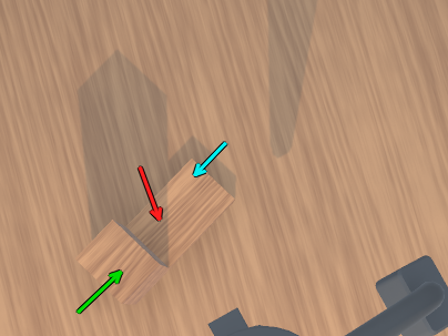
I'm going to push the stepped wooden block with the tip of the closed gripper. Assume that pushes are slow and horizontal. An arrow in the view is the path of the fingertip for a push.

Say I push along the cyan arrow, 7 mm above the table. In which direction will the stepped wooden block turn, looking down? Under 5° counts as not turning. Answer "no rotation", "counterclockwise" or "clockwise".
no rotation
